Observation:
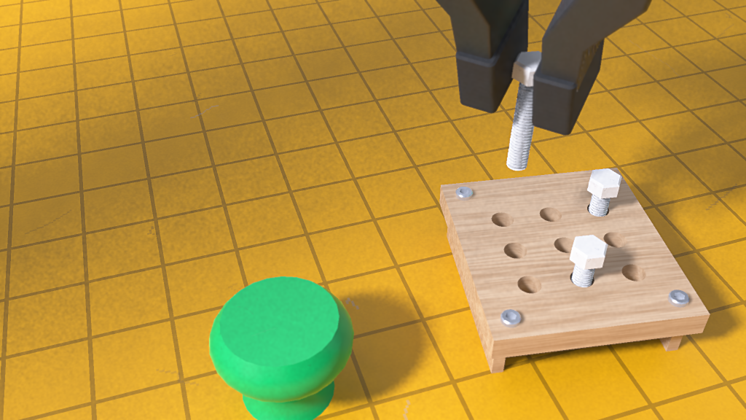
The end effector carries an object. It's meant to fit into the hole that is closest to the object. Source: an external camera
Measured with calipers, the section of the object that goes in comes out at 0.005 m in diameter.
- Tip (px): (516, 164)
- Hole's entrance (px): (515, 250)
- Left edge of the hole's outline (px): (503, 248)
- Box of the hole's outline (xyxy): [503, 242, 527, 258]
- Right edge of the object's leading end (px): (526, 166)
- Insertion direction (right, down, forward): [0.01, 0.75, 0.66]
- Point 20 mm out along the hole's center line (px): (524, 190)
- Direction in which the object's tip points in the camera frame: [-0.01, 0.75, 0.67]
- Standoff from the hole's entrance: 2.67 cm
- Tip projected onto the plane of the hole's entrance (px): (504, 246)
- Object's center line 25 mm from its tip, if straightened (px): (530, 73)

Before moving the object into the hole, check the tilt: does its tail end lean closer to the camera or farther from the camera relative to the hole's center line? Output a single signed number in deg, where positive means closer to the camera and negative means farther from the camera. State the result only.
0

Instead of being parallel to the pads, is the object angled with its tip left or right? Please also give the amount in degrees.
0 deg
